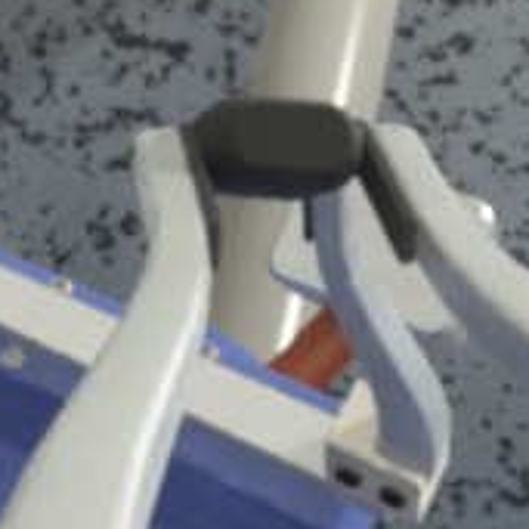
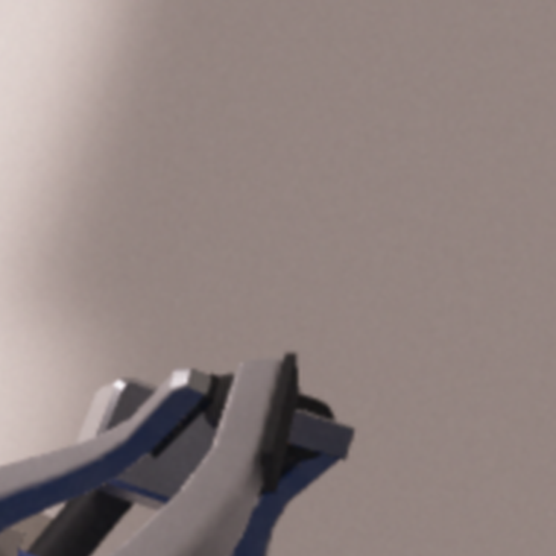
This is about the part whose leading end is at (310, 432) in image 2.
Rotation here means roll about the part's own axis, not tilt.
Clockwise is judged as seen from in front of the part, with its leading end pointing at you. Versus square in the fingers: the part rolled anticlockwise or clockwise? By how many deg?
5 deg anticlockwise
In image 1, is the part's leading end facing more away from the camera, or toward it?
away
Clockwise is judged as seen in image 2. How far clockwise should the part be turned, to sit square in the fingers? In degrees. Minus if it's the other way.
5
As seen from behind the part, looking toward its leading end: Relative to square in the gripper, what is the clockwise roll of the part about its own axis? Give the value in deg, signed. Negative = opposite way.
5
